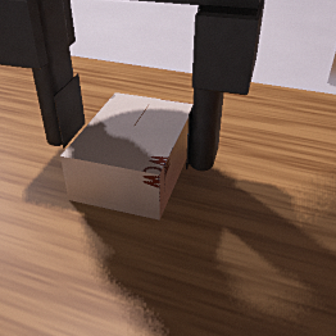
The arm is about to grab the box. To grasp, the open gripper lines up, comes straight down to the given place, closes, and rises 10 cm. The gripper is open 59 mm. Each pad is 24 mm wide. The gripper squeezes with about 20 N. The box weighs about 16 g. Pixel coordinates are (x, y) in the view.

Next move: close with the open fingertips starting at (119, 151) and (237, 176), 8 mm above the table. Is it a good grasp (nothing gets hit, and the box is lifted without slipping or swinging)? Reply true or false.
false
